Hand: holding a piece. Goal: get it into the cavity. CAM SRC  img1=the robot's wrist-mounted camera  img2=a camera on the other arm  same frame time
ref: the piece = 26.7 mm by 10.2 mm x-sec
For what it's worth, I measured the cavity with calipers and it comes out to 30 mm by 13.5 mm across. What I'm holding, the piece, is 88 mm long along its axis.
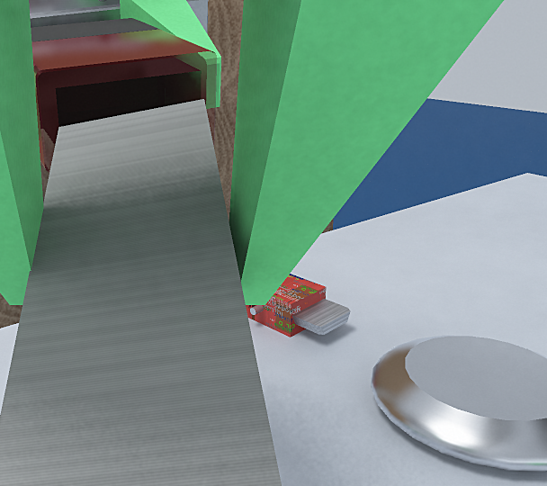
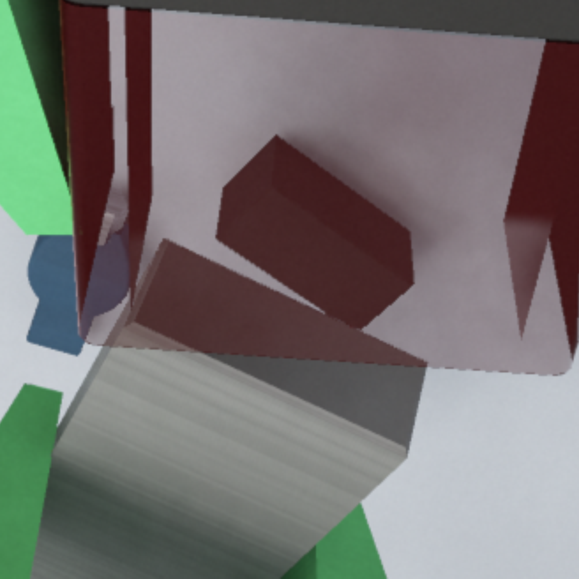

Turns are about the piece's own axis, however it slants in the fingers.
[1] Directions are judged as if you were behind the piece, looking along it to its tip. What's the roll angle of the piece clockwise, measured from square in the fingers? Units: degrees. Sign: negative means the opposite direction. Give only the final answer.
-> -11
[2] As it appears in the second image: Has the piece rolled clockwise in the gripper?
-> Yes
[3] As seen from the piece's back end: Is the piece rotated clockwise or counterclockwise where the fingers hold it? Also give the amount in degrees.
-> 11° counterclockwise
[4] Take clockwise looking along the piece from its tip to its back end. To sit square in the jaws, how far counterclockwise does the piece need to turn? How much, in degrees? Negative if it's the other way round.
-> 11
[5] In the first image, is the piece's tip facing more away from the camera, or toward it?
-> Away
